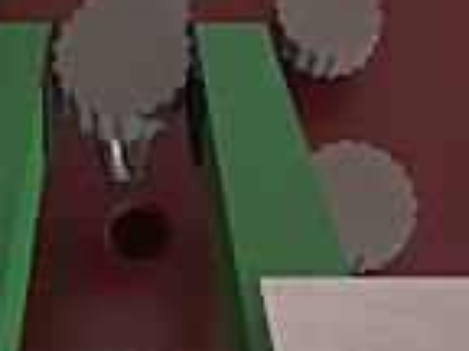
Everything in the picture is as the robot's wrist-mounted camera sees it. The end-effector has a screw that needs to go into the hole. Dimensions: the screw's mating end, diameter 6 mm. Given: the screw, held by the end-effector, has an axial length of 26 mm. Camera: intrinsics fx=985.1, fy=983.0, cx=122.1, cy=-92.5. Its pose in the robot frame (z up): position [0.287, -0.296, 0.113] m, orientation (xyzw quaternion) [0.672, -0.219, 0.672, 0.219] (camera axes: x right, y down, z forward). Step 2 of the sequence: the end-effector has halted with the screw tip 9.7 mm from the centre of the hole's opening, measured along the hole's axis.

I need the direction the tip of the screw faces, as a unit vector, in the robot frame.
[0.27, -0.96, 0.01]

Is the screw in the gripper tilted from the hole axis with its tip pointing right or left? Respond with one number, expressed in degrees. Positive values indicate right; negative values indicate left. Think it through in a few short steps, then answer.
Tip at (123, 160)
20 mm back along its center line: (122, 83)
If it were straight, that would be at (123, 85)
The difference has a component of 1.1 px left
At about 9.29 px/mm, that's 1.1 / 9.29 = 0.1 mm
Its rear end leans asin(0.1 / 20) = 0° that way
=> 0

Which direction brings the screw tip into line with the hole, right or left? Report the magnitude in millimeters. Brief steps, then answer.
Tip at (123, 160), hole at (137, 231)
Gap along the axis ≈ 9.7 mm
Pushed straight in, it lands at (123, 190)
Its miss has a component of 14.7 px left
Scale that way ≈ 7.71 px/mm
Offset = 14.7 / 7.71 = 1.9 mm
=> Right, 1.9 mm

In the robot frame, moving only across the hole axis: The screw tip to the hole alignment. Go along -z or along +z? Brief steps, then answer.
Move right ≈ 1.9 mm, along [-0.02, -0.01, 1.00]
Move to the far side ≈ -5.4 mm, along [0.96, 0.28, 0.02]
z: 1.9 × 1.0 + -5.4 × 0.02 = 1.8 mm
=> +z

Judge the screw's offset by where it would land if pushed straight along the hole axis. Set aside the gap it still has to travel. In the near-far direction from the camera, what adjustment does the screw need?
Move it nearer the camera.

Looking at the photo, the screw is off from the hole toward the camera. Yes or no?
No

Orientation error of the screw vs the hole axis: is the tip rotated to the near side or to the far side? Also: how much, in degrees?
Near side, 1°

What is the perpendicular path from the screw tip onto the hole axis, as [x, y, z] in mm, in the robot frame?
[-5.2, -1.5, 1.8]

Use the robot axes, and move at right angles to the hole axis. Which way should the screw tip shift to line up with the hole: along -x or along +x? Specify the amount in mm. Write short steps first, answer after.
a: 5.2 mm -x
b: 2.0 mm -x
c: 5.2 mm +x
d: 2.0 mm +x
Move right ≈ 1.9 mm, along [-0.02, -0.01, 1.00]
Move to the far side ≈ -5.4 mm, along [0.96, 0.28, 0.02]
x: 1.9 × -0.02 + -5.4 × 0.96 = -5.2 mm
=> a
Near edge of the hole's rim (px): (137, 258)
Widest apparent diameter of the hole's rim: 53 px
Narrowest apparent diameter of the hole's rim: 52 px
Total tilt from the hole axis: 1°
